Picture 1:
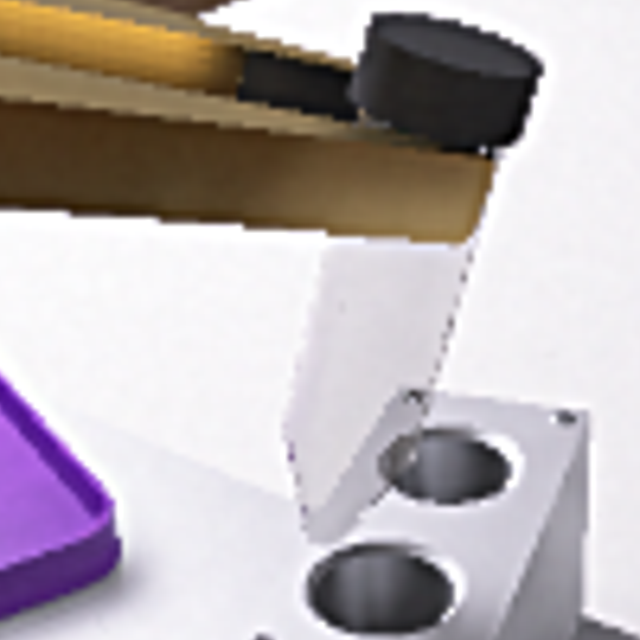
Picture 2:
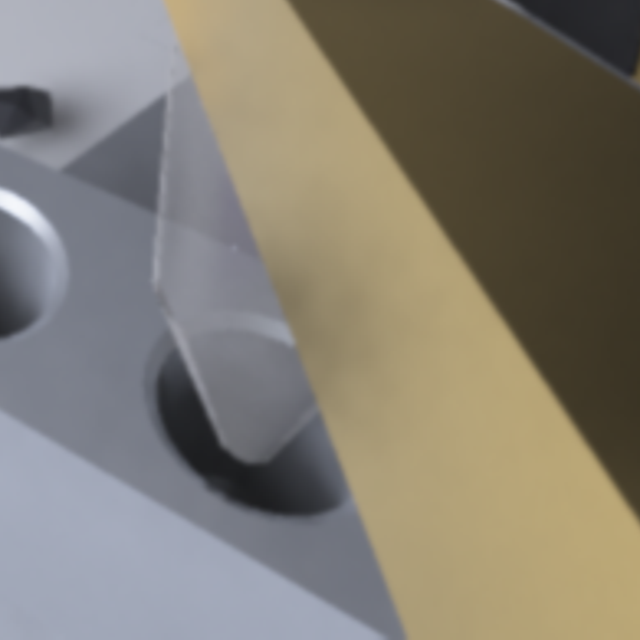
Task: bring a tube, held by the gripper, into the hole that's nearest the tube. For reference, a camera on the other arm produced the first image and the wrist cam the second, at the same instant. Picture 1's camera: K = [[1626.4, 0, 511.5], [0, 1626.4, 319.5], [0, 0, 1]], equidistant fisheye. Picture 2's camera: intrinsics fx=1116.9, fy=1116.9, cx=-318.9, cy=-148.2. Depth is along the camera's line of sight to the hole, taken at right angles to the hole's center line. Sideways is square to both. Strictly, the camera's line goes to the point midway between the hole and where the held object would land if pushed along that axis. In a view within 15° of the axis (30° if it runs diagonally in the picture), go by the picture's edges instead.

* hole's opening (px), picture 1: x=383, y=586
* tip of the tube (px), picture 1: x=323, y=538
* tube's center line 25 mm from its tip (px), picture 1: x=350, y=434
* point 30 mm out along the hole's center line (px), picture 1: x=377, y=464
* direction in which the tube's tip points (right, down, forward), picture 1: [-0.27, 0.88, 0.39]
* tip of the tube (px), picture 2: x=246, y=442
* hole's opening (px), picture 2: x=261, y=409
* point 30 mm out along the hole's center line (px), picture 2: x=297, y=289
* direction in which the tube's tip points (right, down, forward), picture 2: [0.07, 0.95, 0.31]
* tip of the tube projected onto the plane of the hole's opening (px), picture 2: x=236, y=479
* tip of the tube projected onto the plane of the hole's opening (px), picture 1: x=325, y=577

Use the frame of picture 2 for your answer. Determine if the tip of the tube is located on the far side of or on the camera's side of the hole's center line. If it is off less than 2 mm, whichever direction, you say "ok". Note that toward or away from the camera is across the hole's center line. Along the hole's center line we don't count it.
camera's side

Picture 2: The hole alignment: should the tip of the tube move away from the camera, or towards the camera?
away

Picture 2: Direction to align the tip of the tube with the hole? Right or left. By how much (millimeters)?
0.5 mm right

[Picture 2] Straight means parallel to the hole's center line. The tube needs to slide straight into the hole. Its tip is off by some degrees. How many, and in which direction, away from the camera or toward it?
14 degrees, toward the camera.

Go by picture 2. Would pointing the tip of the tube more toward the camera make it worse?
Yes

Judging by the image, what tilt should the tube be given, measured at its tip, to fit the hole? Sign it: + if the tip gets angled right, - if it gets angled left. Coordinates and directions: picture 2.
-7°
